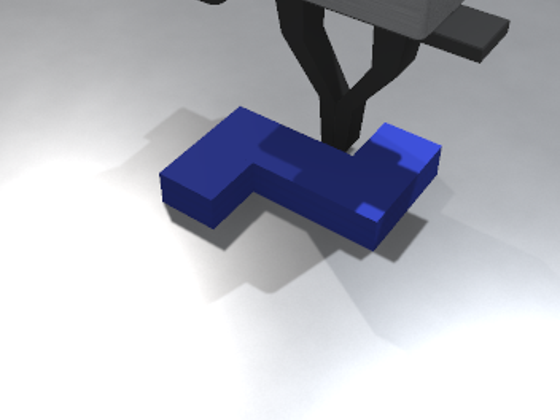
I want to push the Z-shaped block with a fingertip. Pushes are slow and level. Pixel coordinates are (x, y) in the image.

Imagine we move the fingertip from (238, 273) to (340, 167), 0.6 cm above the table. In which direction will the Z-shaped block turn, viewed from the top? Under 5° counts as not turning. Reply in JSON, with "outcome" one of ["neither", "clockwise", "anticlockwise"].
{"outcome": "anticlockwise"}
